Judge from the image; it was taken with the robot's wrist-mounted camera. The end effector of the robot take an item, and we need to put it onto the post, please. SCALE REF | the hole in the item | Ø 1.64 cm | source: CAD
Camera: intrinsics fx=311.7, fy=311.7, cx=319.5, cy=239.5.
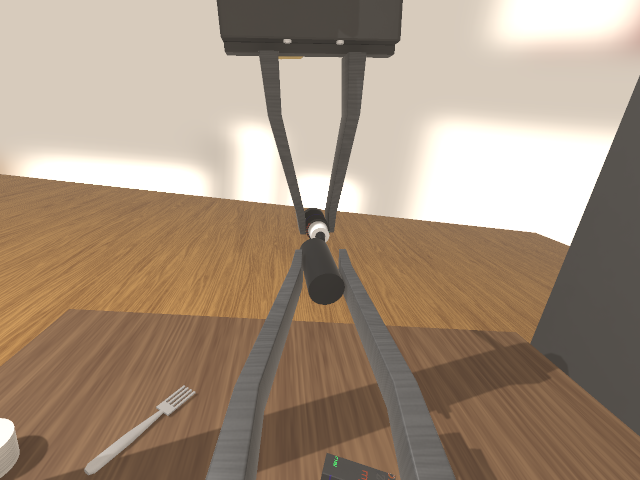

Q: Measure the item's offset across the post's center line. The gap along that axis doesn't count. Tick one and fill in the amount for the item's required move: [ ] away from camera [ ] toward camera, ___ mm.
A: Away from camera, 3.0 mm
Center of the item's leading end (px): [313, 251]

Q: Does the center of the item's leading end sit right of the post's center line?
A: No

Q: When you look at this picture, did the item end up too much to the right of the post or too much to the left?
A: left
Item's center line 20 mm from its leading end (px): [318, 266]
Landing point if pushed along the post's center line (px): [310, 240]
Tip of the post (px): [321, 240]
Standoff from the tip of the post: 17.3 mm
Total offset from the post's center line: 8.4 mm
